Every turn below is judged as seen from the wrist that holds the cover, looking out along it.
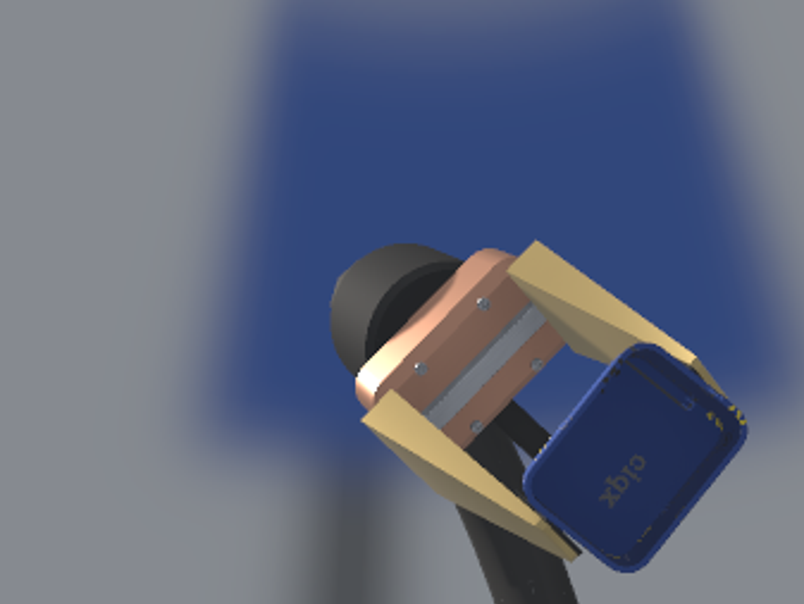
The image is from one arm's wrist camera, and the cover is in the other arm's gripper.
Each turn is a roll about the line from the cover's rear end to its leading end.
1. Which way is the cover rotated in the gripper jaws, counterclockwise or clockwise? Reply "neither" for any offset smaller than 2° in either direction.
Clockwise
